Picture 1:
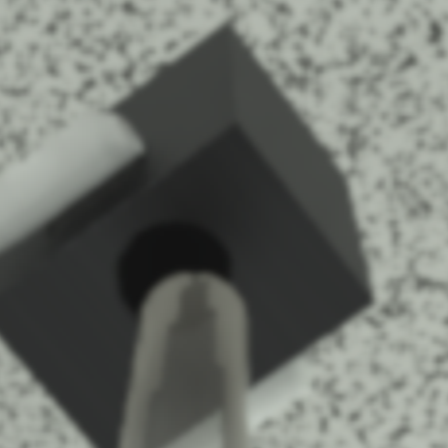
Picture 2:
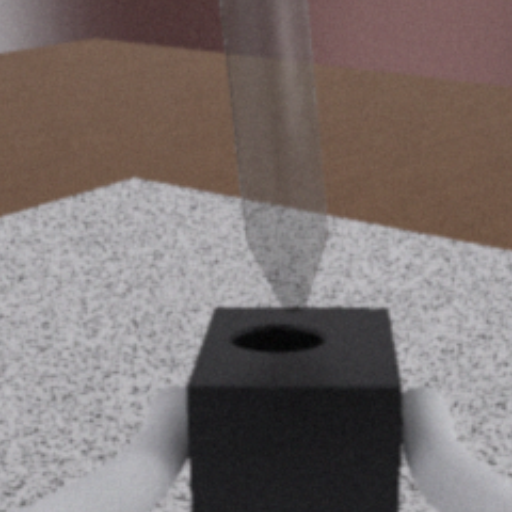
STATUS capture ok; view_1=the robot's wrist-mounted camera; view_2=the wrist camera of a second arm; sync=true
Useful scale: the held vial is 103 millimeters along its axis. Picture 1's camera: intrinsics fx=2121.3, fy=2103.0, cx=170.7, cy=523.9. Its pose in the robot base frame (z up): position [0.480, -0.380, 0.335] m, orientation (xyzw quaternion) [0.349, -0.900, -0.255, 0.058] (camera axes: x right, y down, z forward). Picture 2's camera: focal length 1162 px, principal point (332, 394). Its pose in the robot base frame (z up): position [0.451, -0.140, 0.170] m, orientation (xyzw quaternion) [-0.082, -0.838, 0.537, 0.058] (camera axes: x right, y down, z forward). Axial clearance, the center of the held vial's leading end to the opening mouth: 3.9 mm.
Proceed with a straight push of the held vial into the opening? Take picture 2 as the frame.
Not yet. Tilt the held vial's tail end 5 degrees to the right and 2 degrees toward the viewer, pivoting on its tip. Move the held vial 2 mm to the left and 1 mm toward the viewer. Then slide it straight in.
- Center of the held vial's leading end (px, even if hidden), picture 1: (195, 299)
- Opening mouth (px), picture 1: (174, 279)
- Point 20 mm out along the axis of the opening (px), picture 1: (173, 342)
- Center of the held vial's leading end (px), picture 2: (294, 309)
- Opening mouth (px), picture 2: (278, 338)
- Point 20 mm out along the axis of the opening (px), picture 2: (276, 200)
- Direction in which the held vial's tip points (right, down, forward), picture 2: [0.09, 0.95, 0.30]
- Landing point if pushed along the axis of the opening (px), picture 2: (294, 335)
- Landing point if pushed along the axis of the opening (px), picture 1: (195, 288)
